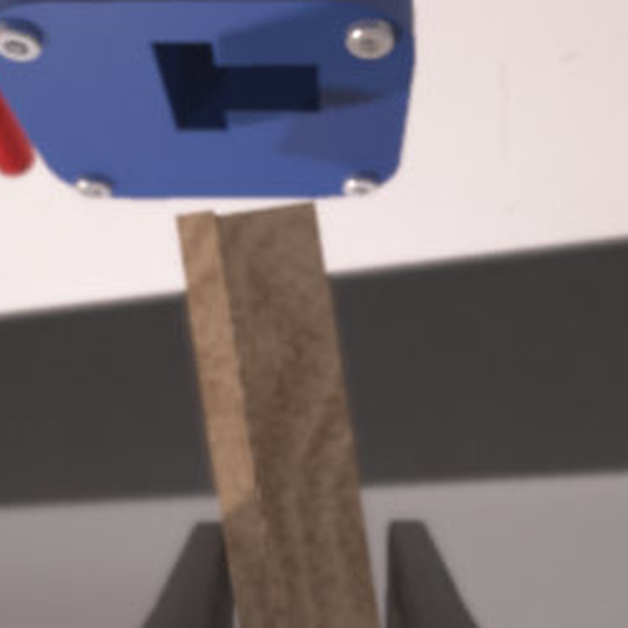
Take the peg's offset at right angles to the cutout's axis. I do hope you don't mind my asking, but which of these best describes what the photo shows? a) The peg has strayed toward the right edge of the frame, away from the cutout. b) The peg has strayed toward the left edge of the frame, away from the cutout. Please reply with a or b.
a
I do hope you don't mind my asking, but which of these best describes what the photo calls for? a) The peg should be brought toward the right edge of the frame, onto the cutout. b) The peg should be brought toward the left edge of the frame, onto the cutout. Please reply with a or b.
b
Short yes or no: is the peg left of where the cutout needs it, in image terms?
No
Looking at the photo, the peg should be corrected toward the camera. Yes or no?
Yes
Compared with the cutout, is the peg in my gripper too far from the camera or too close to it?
It's too far from the camera.
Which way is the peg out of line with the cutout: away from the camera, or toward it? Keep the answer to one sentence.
It is out of line away from the camera.
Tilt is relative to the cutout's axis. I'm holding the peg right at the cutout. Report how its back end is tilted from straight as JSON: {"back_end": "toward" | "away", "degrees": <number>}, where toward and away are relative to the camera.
{"back_end": "away", "degrees": 17}
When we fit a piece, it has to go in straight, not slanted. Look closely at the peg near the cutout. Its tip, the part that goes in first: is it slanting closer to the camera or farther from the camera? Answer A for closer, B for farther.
A
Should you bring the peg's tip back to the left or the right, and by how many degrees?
The right, 10°
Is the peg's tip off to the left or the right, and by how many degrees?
The left, 10°
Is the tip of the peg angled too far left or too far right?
Too far left
